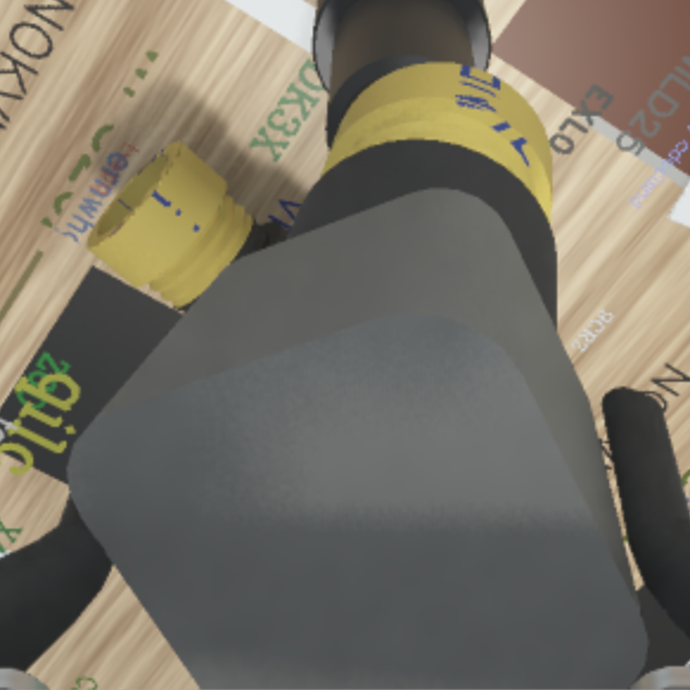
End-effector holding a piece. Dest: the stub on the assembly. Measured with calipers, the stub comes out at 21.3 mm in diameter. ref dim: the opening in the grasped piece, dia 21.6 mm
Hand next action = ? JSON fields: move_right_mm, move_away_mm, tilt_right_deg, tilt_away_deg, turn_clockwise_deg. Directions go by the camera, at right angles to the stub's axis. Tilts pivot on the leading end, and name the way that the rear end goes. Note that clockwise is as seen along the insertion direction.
{"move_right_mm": -4.4, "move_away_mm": -2.9, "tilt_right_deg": 7, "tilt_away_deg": 1, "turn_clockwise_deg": 0}
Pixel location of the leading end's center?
(442, 166)
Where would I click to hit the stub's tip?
(406, 136)
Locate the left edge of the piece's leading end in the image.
(334, 169)
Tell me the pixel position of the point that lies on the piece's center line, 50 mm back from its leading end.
(398, 379)
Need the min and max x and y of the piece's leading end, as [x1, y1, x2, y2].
[334, 61, 552, 262]
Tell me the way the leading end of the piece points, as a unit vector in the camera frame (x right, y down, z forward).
[0.11, -0.46, 0.88]
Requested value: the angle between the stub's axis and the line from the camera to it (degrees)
23°
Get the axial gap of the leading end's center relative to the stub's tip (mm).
4 mm
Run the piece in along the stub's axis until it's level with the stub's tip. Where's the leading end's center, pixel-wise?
(441, 153)
